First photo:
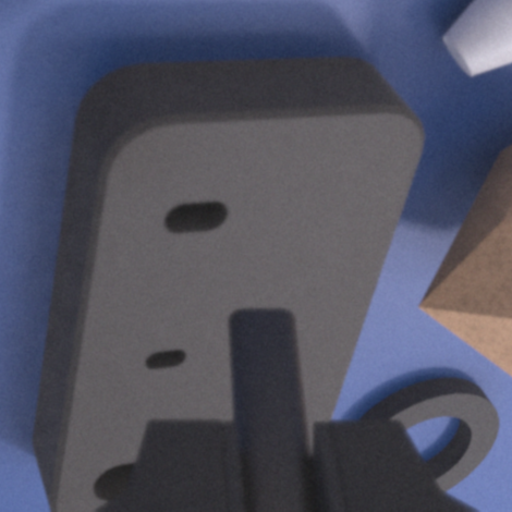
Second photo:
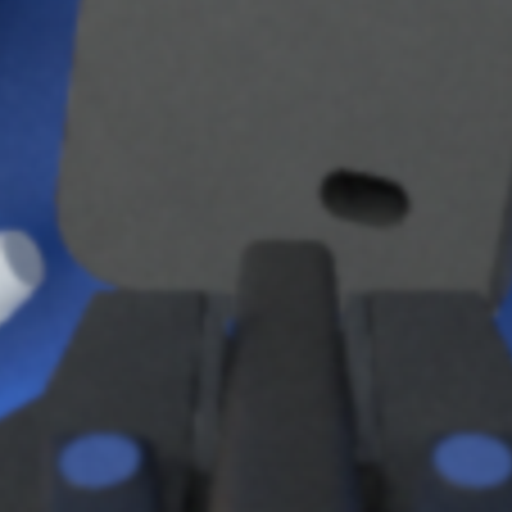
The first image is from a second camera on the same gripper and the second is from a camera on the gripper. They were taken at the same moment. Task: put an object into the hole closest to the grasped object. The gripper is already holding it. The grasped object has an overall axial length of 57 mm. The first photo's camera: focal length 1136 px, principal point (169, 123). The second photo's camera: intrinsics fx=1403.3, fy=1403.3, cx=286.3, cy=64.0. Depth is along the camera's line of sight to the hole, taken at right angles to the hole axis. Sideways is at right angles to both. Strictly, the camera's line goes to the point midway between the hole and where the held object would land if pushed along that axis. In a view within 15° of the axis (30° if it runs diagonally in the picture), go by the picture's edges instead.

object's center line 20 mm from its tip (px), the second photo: (286, 336)
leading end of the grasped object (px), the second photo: (286, 262)
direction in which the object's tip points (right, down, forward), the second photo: [0.00, -0.15, 0.99]
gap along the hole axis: 22.5 mm
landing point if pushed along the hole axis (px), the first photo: (203, 212)
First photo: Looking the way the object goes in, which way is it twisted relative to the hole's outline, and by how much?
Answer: Counterclockwise, 9°
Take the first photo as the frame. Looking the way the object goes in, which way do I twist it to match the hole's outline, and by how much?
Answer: Clockwise, 9°
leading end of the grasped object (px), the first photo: (261, 319)
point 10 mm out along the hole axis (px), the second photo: (337, 222)
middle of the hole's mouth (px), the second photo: (364, 199)
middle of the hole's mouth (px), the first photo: (196, 217)
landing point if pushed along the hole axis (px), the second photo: (353, 204)
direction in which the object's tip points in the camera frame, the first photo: [0.00, -0.59, 0.80]
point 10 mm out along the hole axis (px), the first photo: (220, 262)
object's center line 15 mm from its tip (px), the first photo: (269, 410)
